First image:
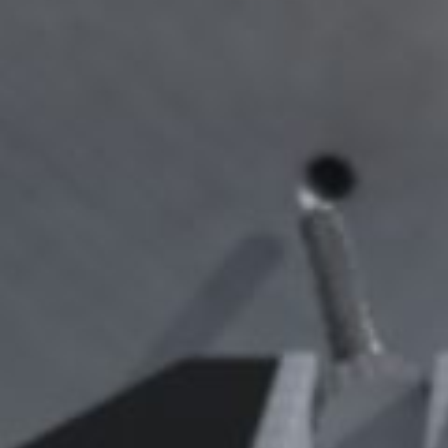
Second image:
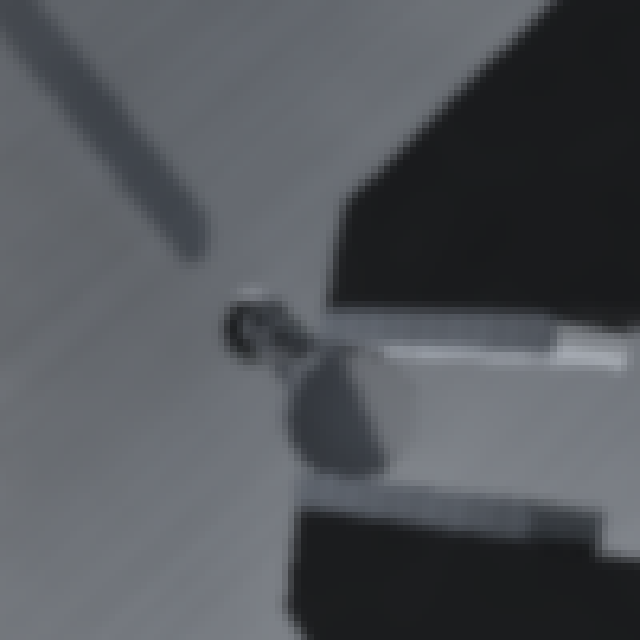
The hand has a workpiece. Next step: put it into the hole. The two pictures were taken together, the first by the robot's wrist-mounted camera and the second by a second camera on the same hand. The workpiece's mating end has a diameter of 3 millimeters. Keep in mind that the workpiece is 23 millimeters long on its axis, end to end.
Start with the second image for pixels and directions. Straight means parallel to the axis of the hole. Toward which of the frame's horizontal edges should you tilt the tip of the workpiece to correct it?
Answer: Toward the bottom edge

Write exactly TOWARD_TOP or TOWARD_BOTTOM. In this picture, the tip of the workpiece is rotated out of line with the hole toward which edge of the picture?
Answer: TOWARD_TOP

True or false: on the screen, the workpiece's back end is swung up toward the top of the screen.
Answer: False

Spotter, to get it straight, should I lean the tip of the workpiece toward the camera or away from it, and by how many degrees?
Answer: Toward the camera, 14°

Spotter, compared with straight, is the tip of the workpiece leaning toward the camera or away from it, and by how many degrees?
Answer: Away from the camera, 14°

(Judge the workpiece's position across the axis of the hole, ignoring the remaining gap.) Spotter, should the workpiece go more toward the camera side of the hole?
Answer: No

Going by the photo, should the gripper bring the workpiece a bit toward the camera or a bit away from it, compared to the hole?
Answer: A bit away from the camera, 1.4 mm.
